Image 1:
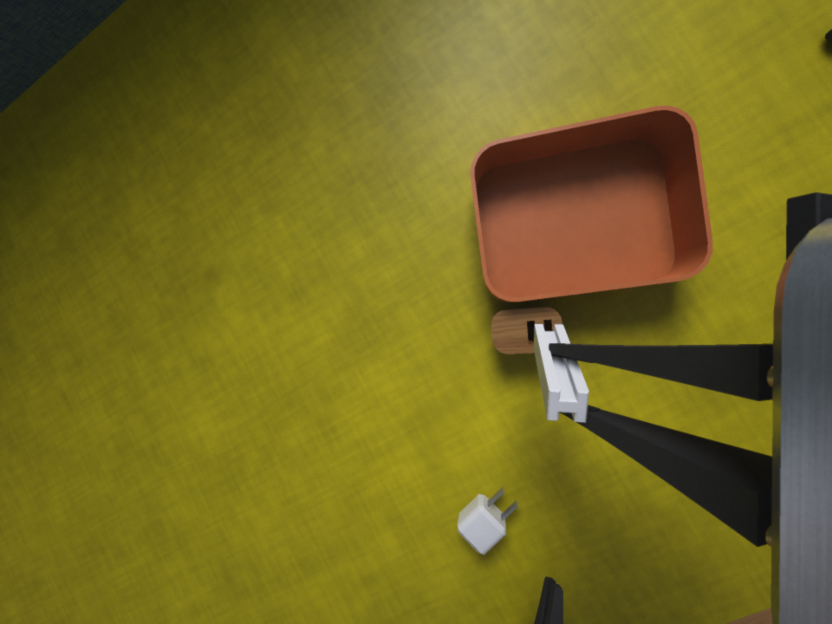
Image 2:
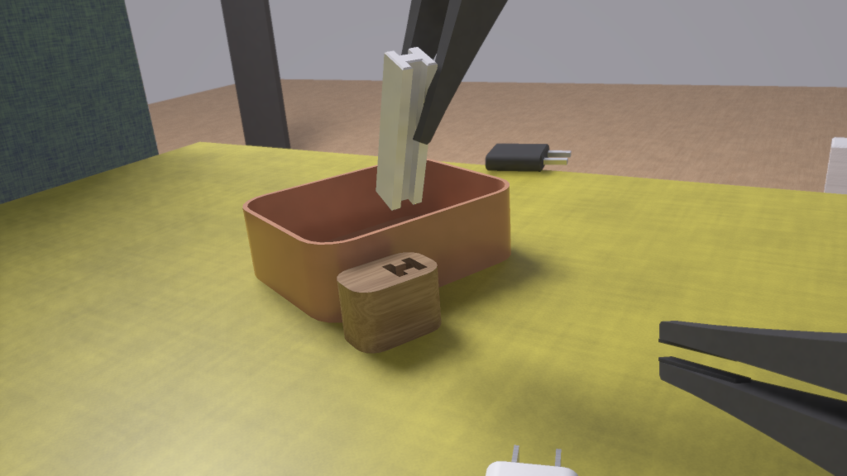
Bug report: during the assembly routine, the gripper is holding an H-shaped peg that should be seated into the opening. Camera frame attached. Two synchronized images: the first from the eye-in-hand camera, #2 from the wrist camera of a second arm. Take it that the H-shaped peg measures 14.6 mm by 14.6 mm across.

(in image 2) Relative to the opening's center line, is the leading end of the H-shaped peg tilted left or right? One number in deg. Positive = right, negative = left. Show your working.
Leading end at (398, 197)
50 mm back along its center line: (407, 94)
If it were straight, that would be at (387, 80)
The difference has a component of 18.0 px right
At about 2.53 px/mm, that's 18.0 / 2.53 = 7.1 mm
Its rear end leans asin(7.1 / 50) = 8° that way, so its leading end points left
=> -8
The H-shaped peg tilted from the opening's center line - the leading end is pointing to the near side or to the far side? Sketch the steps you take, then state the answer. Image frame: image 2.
If it were straight, the H-shaped peg would be seen about 72° from end-on
It's seen about 53° from end-on
Its rear end leans 72 - 53 = 19° to the near side, so its leading end points to the far side
=> Far side
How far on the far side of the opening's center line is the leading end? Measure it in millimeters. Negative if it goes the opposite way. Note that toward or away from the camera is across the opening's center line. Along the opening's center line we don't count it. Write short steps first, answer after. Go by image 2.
Leading end at (398, 197), opening at (404, 266)
Gap along the axis ≈ 32.9 mm
Pushed straight in, it lands at (404, 266)
Its miss has a component of 0.0 px to the near side
Scale that way ≈ 0.9 px/mm
Offset = 0.0 / 0.9 = 0.0 mm
=> 0.0
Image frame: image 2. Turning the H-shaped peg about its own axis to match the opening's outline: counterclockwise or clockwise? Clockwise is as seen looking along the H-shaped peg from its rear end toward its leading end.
Counterclockwise
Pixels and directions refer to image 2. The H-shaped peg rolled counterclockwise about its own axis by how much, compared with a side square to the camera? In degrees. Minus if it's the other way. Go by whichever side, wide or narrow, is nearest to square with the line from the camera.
31
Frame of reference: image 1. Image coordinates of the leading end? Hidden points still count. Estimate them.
(547, 336)
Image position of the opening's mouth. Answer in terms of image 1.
(539, 332)
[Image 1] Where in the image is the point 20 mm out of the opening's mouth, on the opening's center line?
(544, 334)
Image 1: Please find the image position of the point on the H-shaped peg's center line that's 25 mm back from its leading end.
(553, 357)
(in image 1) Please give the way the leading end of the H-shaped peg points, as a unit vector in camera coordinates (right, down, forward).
[0.20, -0.37, 0.91]
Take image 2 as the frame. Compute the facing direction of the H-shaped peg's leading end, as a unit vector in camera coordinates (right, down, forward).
[-0.09, 0.76, 0.65]
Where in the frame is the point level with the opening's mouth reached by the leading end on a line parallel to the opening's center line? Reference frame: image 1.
(540, 332)
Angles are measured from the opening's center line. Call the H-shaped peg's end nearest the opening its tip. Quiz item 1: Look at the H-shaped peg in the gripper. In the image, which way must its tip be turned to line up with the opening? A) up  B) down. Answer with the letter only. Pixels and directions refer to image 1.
B
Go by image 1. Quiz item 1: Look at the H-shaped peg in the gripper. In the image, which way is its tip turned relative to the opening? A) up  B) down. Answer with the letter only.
A
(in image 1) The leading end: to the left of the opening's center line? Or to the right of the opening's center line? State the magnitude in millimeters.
0.1 mm right
